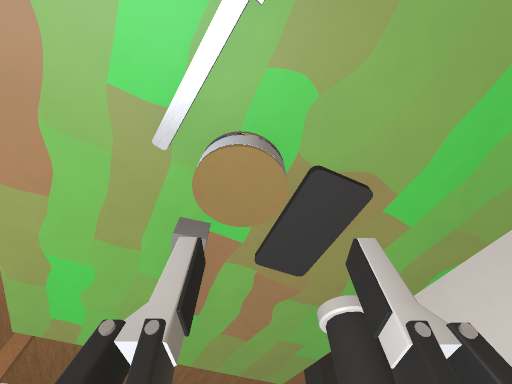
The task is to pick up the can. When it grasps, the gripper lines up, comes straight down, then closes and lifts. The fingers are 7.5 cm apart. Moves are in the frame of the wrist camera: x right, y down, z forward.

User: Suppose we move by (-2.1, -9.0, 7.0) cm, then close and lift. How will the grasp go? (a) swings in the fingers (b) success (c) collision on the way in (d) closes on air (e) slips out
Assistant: d

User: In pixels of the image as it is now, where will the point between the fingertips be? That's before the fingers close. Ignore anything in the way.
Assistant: (243, 119)

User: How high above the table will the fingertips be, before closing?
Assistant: 1.6 cm

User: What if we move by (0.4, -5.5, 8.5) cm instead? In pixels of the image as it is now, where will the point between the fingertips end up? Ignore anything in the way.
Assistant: (272, 163)

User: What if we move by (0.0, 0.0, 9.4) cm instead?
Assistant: (267, 225)

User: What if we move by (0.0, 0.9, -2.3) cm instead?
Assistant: (280, 286)

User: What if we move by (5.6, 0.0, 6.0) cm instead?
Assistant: (341, 231)

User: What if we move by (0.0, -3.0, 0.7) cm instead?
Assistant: (275, 192)

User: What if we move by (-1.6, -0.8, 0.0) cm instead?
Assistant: (245, 235)

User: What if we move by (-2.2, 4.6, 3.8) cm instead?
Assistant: (238, 304)

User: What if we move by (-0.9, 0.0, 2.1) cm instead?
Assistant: (259, 242)
